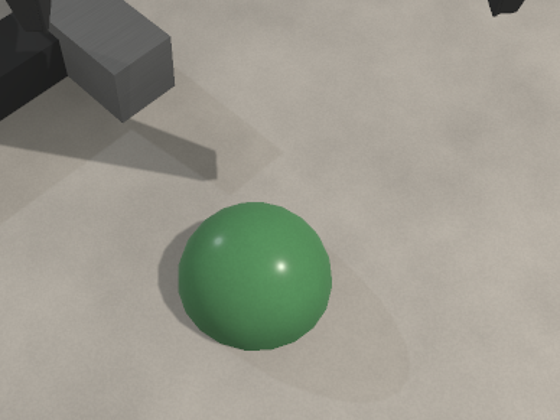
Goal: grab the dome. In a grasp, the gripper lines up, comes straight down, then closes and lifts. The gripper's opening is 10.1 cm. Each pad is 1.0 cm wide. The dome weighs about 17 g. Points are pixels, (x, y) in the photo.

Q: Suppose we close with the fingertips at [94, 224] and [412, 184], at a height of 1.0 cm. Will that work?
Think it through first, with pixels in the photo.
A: Way in: clear.
The fingers overlap it by 0.8 cm from their tips.
They meet a corner or a slope.
That's too steep for friction to hold.
Answer: No.
